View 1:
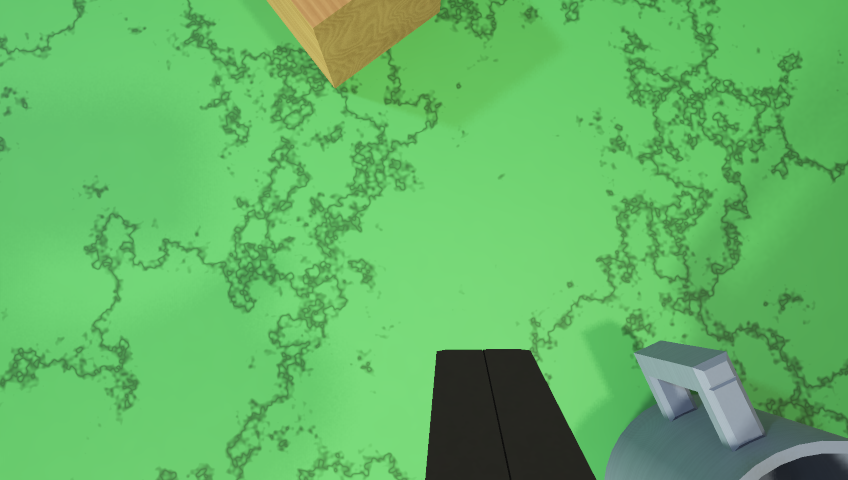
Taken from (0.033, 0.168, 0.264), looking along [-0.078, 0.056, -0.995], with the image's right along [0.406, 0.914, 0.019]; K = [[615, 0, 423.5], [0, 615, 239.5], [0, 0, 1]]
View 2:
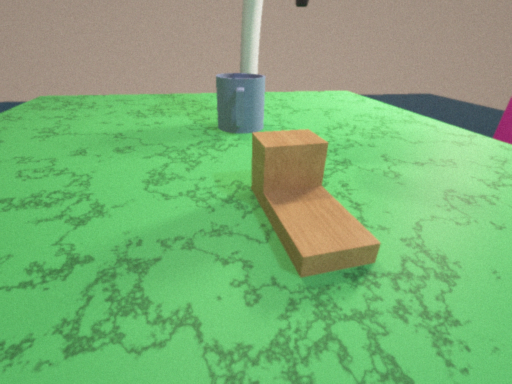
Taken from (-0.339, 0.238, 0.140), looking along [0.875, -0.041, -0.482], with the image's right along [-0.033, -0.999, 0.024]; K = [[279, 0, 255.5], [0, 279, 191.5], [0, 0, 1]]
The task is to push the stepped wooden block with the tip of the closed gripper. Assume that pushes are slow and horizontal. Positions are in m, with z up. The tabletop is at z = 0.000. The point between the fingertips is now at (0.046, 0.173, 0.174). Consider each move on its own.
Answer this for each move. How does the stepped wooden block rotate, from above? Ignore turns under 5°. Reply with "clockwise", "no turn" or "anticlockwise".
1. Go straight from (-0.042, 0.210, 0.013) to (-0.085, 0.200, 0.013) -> no turn
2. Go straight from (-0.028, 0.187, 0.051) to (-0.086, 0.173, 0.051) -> clockwise
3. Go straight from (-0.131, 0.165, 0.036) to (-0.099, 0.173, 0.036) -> anticlockwise
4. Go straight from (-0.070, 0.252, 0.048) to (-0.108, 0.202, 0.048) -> clockwise
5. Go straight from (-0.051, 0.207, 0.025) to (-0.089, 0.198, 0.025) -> no turn
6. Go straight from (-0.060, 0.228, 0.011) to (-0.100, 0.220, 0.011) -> anticlockwise
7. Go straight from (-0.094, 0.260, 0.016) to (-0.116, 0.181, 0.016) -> clockwise
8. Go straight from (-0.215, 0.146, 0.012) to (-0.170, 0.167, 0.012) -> no turn
